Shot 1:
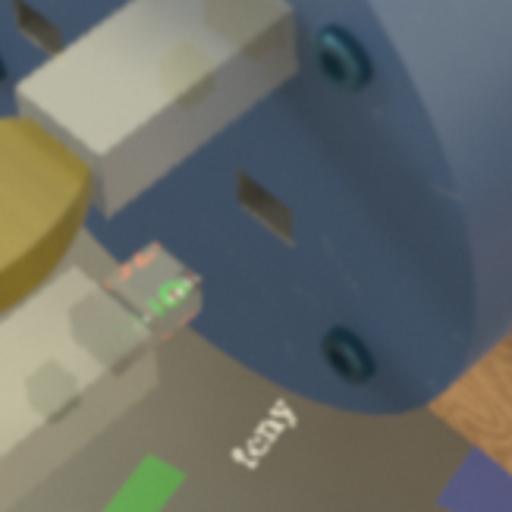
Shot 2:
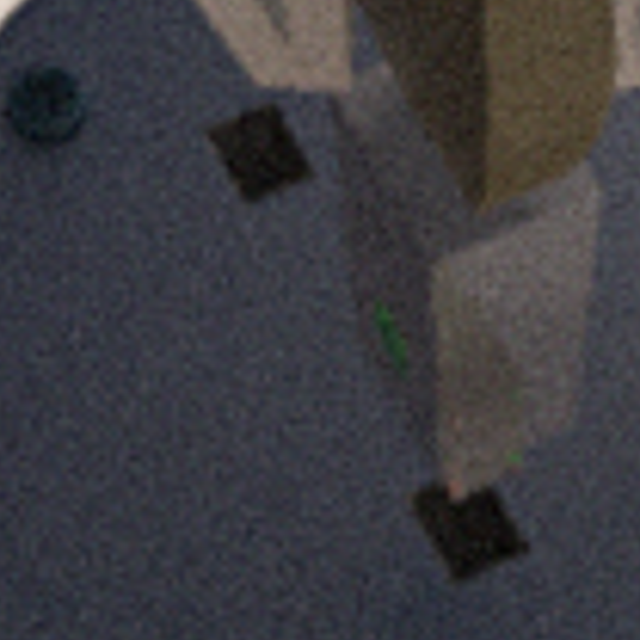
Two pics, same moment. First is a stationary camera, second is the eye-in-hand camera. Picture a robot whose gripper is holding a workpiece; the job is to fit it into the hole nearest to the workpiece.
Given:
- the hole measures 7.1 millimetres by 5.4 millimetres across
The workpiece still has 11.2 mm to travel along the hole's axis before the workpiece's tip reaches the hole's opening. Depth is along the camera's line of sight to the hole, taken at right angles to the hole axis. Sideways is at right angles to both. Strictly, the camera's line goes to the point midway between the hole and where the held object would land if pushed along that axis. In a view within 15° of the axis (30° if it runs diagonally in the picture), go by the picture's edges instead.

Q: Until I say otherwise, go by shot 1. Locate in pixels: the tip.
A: (178,274)

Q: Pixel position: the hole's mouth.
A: (264,206)

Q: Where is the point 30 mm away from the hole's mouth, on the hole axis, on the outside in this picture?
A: (30,396)

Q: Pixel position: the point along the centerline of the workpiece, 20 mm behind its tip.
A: (18,404)

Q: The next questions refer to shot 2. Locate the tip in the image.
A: (463,445)

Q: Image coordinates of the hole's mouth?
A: (467,523)

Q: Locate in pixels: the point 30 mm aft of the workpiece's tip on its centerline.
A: (463,144)

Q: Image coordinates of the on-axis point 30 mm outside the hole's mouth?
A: (468,280)

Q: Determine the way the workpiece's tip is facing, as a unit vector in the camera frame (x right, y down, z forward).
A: [0.00, 0.35, 0.94]

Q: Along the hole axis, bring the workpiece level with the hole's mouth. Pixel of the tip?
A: (463,521)

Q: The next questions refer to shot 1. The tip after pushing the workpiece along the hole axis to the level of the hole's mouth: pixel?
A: (262,206)

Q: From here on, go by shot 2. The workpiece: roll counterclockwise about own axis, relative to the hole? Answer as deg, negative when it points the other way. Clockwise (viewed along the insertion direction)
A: 0.0
